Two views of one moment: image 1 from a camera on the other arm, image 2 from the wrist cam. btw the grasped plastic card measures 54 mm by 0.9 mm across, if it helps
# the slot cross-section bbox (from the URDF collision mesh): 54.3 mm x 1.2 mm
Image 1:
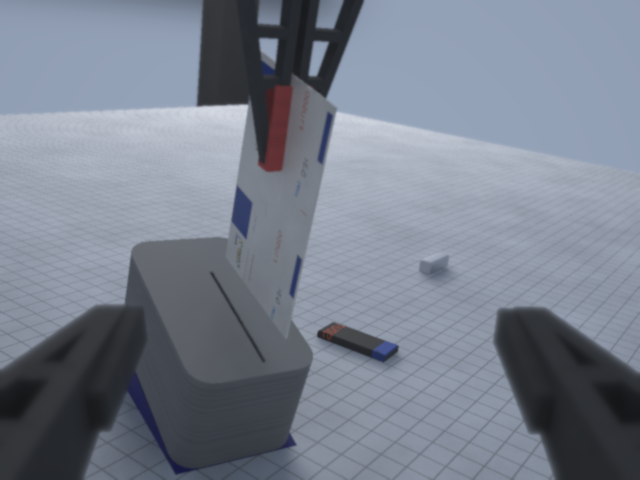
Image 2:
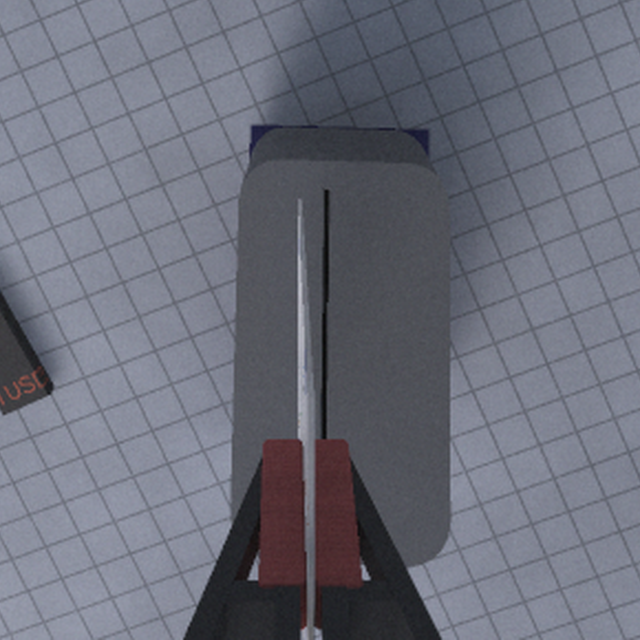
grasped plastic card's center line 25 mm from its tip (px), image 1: [264, 238]
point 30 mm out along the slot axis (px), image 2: [327, 370]
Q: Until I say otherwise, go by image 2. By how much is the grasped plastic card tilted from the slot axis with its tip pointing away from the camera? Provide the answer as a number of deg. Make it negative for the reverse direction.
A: -2
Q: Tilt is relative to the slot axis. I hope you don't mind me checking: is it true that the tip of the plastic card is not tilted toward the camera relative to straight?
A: No
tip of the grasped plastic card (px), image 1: [254, 295]
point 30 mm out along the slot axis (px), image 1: [251, 248]
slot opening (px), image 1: [235, 313]
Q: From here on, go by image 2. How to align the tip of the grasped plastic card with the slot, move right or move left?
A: right
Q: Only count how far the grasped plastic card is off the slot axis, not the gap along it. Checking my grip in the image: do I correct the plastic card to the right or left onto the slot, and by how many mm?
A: Right, 6 mm
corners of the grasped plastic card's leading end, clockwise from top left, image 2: [297, 204], [301, 204], [302, 448], [297, 448]
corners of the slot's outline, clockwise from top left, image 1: [210, 273], [213, 273], [264, 359], [261, 359]
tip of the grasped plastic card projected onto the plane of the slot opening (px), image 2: [300, 311]
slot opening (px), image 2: [325, 313]
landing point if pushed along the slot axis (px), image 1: [249, 312]
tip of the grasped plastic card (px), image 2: [299, 325]
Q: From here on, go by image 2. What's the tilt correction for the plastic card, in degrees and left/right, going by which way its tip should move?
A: 2° right
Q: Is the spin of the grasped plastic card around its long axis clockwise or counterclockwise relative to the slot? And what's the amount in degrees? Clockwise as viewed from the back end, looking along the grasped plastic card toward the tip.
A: 1° counterclockwise
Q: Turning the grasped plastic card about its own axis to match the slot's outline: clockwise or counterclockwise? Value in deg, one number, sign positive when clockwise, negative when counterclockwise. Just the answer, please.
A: 1
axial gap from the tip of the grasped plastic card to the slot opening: 8 mm
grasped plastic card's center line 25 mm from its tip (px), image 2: [302, 381]
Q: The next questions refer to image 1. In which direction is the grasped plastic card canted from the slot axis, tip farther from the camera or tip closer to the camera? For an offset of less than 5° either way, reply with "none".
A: none
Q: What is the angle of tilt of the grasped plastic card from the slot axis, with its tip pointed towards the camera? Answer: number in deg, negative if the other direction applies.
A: 1
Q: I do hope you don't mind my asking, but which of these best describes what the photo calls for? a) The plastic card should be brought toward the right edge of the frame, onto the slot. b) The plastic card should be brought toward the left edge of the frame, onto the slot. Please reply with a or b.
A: b
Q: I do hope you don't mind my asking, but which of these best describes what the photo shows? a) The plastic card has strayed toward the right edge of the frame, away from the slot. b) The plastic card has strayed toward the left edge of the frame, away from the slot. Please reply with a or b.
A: a
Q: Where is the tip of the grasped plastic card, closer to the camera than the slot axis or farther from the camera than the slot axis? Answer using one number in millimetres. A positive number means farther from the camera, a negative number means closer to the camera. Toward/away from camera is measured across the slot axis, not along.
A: 3
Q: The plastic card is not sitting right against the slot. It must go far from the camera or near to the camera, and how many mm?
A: Near to the camera, by 3 mm.
